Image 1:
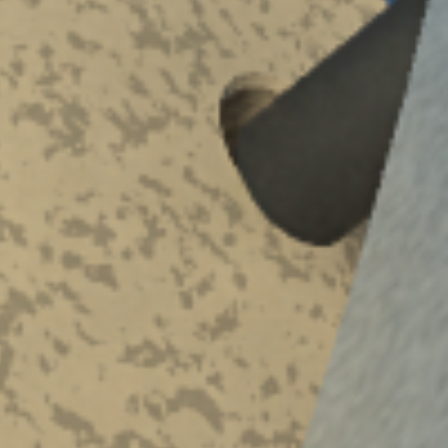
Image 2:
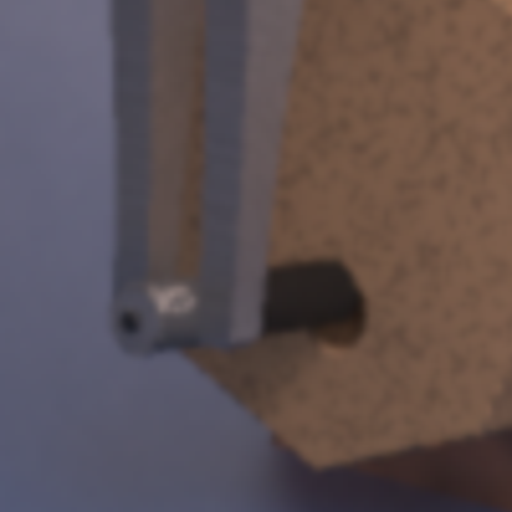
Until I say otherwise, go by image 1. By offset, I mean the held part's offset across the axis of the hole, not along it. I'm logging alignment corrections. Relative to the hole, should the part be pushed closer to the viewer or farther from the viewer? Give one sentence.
It should be pushed farther from the viewer.
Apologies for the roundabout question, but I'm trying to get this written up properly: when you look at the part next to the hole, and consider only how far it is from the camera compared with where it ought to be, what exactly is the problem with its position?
It's too close to the camera
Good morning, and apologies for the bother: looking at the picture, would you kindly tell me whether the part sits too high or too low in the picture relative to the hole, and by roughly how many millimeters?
Too low, by 2 mm
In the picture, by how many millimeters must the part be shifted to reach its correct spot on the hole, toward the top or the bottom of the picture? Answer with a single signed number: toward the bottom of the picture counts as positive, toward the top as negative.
-2 mm
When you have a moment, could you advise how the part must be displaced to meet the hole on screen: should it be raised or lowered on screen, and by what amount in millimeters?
Raised, 2 mm
